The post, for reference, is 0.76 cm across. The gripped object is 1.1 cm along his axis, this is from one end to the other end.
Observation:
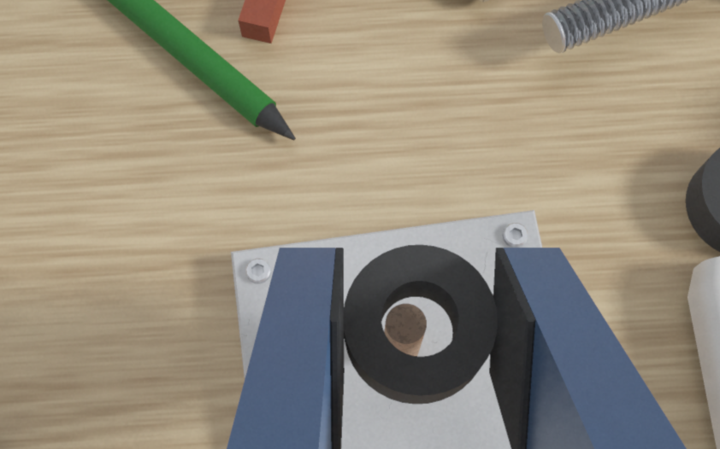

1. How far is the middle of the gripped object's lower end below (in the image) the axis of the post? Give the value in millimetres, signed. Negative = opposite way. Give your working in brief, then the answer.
Leading end at (416, 331), post at (406, 323)
Gap along the axis ≈ 8.1 mm
Pushed straight on, it lands at (413, 341)
Its miss has a component of 17.7 px toward the bottom of the picture
Scale that way ≈ 5.38 px/mm
Offset = 17.7 / 5.38 = 3.3 mm
=> 3.3
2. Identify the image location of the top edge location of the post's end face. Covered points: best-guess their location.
(405, 303)
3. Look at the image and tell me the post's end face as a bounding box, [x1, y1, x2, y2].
[385, 303, 426, 344]
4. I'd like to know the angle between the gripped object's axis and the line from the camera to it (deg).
12°
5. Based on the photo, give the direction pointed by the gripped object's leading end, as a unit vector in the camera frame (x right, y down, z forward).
[0.00, 0.30, 0.96]
